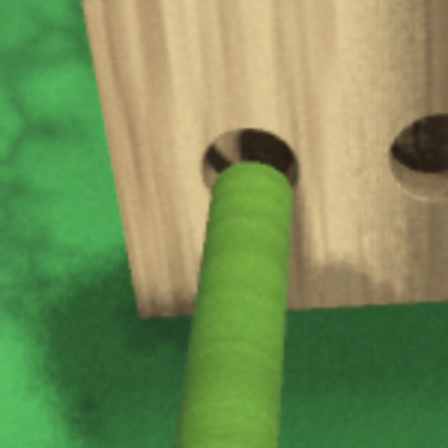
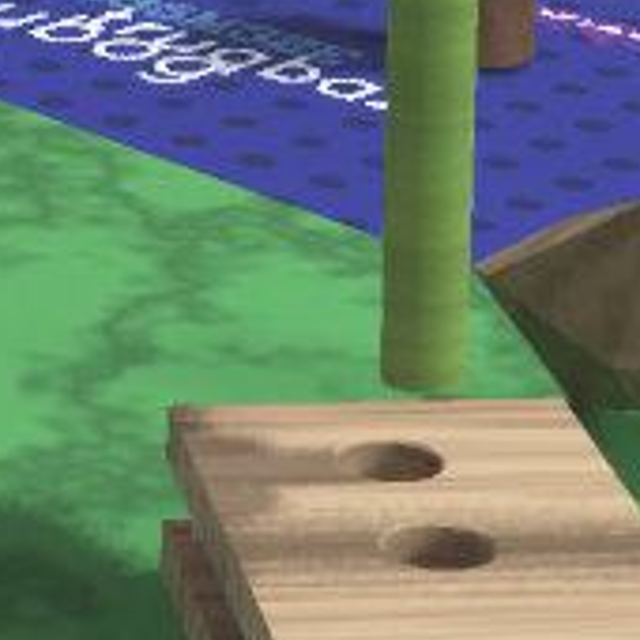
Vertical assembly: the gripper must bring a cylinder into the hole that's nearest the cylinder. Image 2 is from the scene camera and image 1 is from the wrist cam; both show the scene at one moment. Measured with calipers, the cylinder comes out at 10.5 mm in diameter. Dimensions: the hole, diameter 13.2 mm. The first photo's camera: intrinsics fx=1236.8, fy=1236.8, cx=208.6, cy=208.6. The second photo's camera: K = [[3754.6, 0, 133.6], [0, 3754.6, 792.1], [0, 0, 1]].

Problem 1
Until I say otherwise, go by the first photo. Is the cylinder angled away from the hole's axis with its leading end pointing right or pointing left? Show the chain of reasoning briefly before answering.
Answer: Leading end at (251, 195)
30 mm back along its center line: (235, 357)
If it were straight, that would be at (245, 347)
The difference has a component of 9.9 px left
At about 9.19 px/mm, that's 9.9 / 9.19 = 1.1 mm
Its tail end leans asin(1.1 / 30) = 2° that way, so its leading end points right
=> Right

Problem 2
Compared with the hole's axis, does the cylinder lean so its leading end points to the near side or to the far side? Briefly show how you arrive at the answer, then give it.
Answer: If it were straight, the cylinder would be seen about 33° from end-on
It's seen about 36° from end-on
Its tail end leans 36 - 33 = 3° to the far side, so its leading end points to the near side
=> Near side

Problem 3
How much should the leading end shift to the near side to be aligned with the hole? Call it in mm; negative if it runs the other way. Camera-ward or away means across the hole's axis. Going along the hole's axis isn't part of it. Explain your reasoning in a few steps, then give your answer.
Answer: The first photo: leading end at (251, 195), hole at (249, 172)
The second photo: leading end at (423, 378), hole at (389, 459)
Let g be the gap along the axis, d the offset away from the first photo's camera, and s the offset to the right in the first photo
s ≈ 0.5 mm
In the first photo it looks 3.1 mm out along the axis: 0.53 g + 0.85 d = 3.1
In the second photo it looks 10.1 mm out along the axis: 0.92 g - 0.05 d - 0.38 s = 10.1
Solving: g = 11.0 mm, d = -3.2 mm
=> -3.2
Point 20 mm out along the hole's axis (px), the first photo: (245, 257)
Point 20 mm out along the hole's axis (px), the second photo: (401, 306)
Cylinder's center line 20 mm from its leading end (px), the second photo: (427, 220)
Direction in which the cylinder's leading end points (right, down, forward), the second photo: [0.01, 0.90, 0.44]
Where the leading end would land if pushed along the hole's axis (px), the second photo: (415, 462)
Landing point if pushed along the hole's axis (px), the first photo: (253, 151)

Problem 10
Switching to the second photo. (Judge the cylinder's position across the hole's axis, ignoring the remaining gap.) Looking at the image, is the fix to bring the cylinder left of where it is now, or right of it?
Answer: The fix is to bring it left.

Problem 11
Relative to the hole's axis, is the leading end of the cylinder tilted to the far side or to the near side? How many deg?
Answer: 2 degrees to the near side

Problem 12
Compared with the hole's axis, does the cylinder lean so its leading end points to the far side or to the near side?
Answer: Near side
